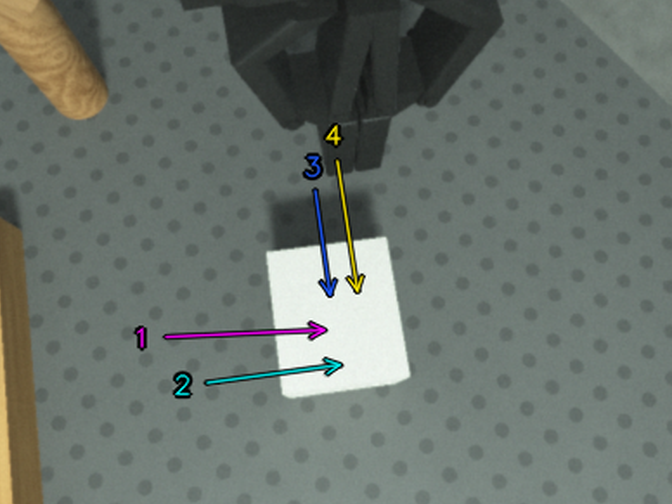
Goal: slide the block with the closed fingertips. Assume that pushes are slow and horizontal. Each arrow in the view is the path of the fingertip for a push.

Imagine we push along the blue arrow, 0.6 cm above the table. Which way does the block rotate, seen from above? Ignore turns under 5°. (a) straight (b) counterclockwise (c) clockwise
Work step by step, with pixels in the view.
The push goes from [315, 190] to [330, 294].
In the view, it goes mostly down.
The center of mass is at [335, 322]. Projected to the push's height, it's at [334, 327].
The push's line passes through the center of mass.
Pushing down, through the center of mass, slides it with almost no turn.
Answer: a
